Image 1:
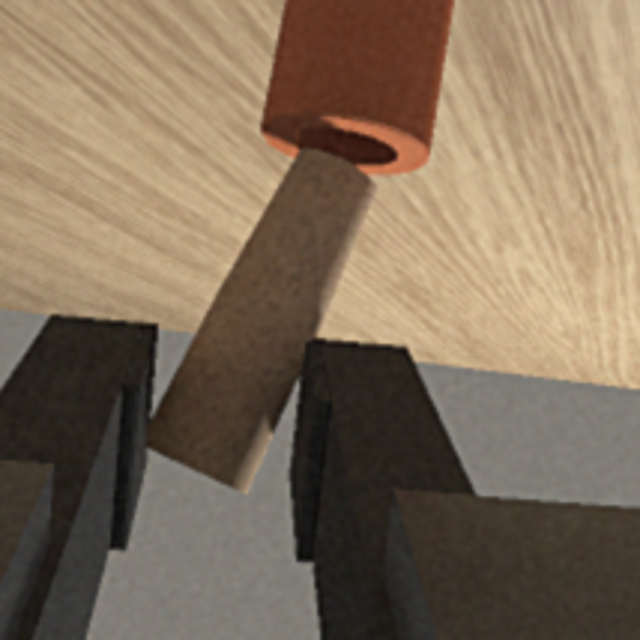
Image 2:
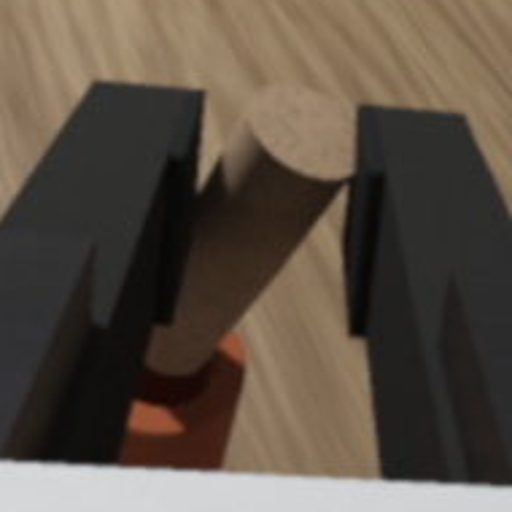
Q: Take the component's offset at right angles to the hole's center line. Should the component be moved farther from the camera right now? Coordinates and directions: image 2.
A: No
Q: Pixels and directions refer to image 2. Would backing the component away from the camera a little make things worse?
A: Yes
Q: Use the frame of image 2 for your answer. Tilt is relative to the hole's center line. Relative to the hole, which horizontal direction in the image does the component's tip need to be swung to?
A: Right
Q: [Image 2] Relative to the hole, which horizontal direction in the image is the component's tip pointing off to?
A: Left
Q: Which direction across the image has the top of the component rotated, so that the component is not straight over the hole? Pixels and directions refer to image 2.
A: Right
